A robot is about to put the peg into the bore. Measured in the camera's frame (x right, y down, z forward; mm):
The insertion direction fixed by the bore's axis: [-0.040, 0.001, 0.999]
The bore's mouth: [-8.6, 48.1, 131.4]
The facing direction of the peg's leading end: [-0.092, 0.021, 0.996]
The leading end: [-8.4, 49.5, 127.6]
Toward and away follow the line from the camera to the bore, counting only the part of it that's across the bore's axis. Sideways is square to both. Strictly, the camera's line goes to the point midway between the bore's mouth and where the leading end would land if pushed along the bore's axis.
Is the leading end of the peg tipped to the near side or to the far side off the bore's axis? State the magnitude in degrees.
Far side, 1°
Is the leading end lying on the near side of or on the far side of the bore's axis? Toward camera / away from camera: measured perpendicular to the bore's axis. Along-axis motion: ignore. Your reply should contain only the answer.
Far side
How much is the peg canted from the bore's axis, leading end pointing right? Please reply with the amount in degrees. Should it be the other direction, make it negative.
-3
